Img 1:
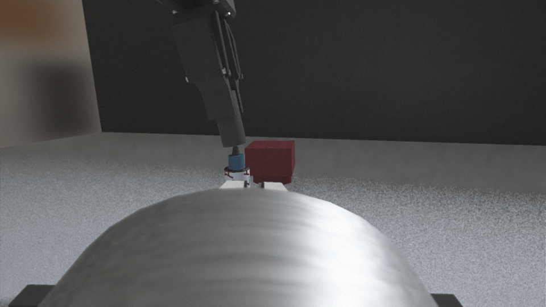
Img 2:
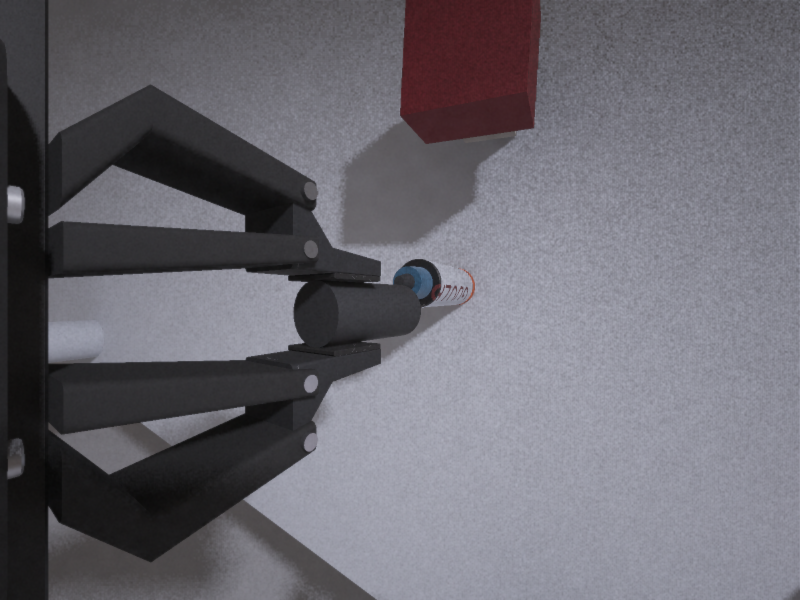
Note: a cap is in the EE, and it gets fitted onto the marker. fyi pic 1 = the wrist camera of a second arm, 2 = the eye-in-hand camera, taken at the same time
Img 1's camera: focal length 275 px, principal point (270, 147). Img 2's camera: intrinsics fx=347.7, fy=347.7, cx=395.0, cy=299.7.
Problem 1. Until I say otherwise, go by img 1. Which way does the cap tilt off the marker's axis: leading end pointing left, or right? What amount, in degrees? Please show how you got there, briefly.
Leading end at (234, 144)
20 mm back along its center line: (229, 122)
If it were straight, that would be at (233, 121)
The difference has a component of 3.9 px left
At about 1.17 px/mm, that's 3.9 / 1.17 = 3.3 mm
Its back end leans asin(3.3 / 20) = 9° that way, so its leading end points right
So: right, 9°
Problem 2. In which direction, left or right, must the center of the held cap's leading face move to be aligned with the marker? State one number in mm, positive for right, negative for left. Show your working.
Leading end at (234, 144), marker at (235, 146)
Gap along the axis ≈ 3.9 mm
Pushed straight on, it lands at (235, 148)
Its miss has a component of 0.6 px left
Scale that way ≈ 1.12 px/mm
Offset = 0.6 / 1.12 = 0.5 mm
So: 0.5
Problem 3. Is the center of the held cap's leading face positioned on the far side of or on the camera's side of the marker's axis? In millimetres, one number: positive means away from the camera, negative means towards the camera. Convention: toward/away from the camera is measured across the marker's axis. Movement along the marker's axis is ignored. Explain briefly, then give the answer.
Img 1: leading end at (234, 144), marker at (235, 146)
Img 2: leading end at (399, 310), marker at (398, 281)
Let g be the gap along the axis, d the offset away from img 1's camera, and s the offset to the right in img 1
s ≈ -0.6 mm
In img 1 it looks 1.5 mm out along the axis: 0.98 g + 0.19 d = 1.5
In img 2 it looks 11.9 mm across the axis (down is positive): -0.94 d - 0.33 s = 11.9
Solving: g = 3.9 mm, d = -12.4 mm
So: -12.4
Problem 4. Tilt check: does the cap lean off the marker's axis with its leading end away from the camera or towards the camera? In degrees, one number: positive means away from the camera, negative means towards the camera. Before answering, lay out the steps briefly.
If it were straight, the cap would be seen about 80° from end-on
It's seen about 83° from end-on
Its back end leans 83 - 80 = 3° away from the camera, so its leading end points towards the camera
So: -3
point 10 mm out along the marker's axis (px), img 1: (234, 135)
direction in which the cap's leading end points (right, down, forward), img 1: [0.20, 0.96, 0.17]
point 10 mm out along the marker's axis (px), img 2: (388, 280)
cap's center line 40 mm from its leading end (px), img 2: (328, 313)
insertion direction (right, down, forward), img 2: [0.44, -0.01, 0.90]
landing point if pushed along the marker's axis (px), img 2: (403, 309)
